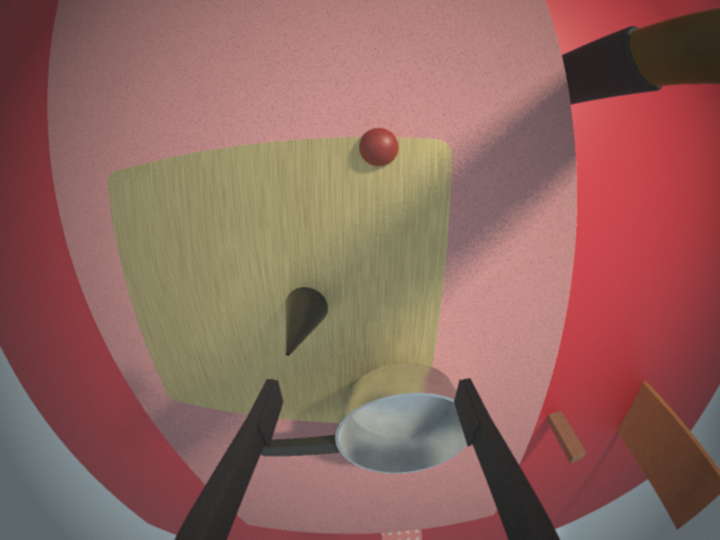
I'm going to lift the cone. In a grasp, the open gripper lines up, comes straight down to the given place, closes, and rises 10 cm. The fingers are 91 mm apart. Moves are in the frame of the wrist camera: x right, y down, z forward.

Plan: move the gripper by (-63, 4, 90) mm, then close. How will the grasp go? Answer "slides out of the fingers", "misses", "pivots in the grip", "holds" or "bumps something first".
holds

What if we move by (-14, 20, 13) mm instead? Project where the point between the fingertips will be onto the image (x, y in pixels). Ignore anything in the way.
(343, 415)

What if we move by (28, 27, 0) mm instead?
(419, 435)

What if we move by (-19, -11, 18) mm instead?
(333, 363)

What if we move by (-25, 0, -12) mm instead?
(315, 404)

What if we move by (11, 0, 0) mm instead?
(391, 394)

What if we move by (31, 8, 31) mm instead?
(416, 383)

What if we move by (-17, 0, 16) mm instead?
(337, 382)

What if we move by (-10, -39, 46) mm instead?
(351, 307)
